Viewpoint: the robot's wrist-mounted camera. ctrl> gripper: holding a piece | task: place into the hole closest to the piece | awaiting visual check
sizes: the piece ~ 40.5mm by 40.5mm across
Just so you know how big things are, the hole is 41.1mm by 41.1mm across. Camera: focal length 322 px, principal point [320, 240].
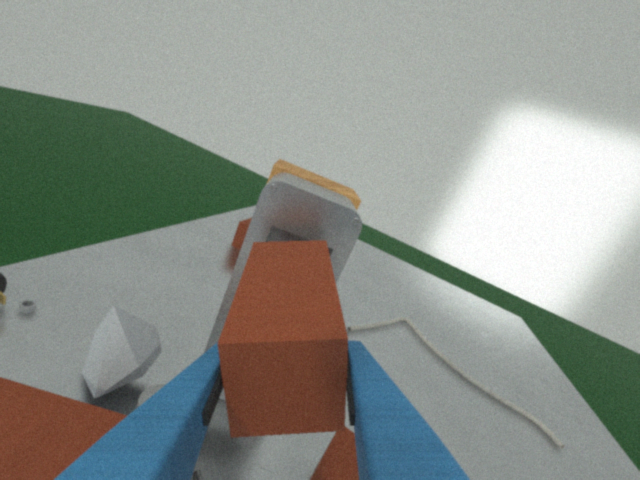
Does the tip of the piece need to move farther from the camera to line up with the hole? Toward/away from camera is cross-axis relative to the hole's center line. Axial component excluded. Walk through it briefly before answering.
Leading end at [291, 273], hole at [291, 265]
Gap along the axis ≈ 17.4 mm
Pushed straight in, it lands at [293, 261]
Its miss has a component of 4.2 px closer to the camera
Scale that way ≈ 1.45 px/mm
Offset = 4.2 / 1.45 = 2.9 mm
=> yes

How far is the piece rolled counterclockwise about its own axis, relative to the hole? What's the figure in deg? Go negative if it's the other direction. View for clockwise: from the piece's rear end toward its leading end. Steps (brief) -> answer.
Across its leading end, its midline runs from [256, 274] to [326, 272]
Matched to the hole, that would run from [258, 262] to [323, 284]
So it's rolled about 23° counterclockwise
=> 23

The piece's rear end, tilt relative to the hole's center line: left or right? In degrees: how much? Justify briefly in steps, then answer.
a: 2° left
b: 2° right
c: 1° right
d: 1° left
Leading end at [291, 273]
50 mm back along its center line: [289, 325]
If it were straight, that would be at [284, 322]
The difference has a component of 4.7 px right
At about 2.29 px/mm, that's 4.7 / 2.29 = 2.1 mm
Its rear end leans asin(2.1 / 50) = 2° that way, so its leading end points left
=> b

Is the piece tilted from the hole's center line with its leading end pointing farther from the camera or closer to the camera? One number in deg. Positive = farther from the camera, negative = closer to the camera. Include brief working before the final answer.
If it were straight, the piece would be seen about 25° from end-on
It's seen about 27° from end-on
Its rear end leans 27 - 25 = 2° farther from the camera, so its leading end points closer to the camera
=> -2
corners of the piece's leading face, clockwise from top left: [253, 242], [326, 240], [325, 302], [258, 304]
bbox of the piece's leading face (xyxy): [253, 240, 326, 304]
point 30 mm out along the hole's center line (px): [288, 288]
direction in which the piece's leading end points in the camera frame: [-0.06, -0.36, 0.93]
